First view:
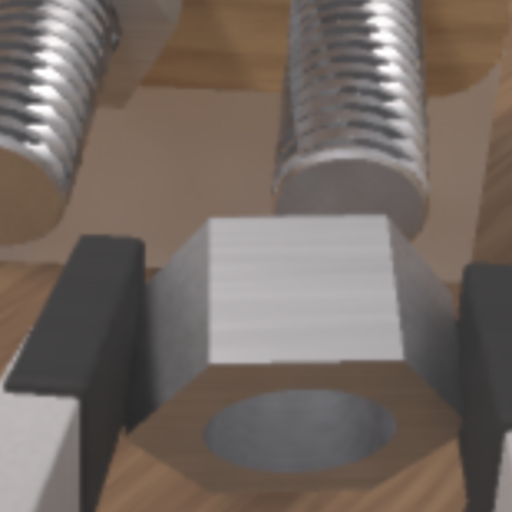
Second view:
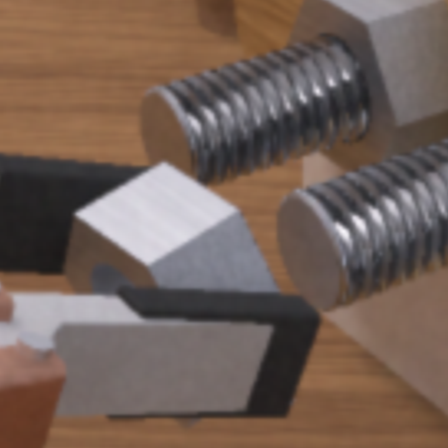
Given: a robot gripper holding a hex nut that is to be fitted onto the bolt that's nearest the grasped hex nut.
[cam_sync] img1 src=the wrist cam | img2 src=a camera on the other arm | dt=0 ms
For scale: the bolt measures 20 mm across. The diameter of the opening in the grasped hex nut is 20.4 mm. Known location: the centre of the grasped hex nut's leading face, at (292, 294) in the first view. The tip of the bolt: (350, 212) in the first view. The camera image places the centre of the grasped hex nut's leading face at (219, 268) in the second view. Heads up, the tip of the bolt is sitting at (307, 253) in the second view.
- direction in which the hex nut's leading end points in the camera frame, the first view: [-0.05, -0.77, 0.64]
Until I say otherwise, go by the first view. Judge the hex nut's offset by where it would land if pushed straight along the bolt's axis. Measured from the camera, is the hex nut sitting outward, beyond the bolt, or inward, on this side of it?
Outward
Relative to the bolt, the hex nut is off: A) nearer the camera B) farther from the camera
B
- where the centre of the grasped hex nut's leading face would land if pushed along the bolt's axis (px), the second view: (285, 244)
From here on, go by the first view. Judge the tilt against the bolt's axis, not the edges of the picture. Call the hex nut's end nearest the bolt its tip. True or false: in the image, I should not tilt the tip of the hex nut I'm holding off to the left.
True
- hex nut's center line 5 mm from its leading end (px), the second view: (194, 284)
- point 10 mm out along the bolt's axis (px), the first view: (348, 274)
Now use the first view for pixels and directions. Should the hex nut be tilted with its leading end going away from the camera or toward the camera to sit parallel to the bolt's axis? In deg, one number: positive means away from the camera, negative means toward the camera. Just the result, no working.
9
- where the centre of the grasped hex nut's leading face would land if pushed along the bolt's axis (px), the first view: (298, 218)
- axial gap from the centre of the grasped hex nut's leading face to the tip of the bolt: 12.1 mm
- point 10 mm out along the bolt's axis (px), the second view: (252, 273)
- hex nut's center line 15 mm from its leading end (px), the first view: (298, 415)
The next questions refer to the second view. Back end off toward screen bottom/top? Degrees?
Toward screen bottom, 11°
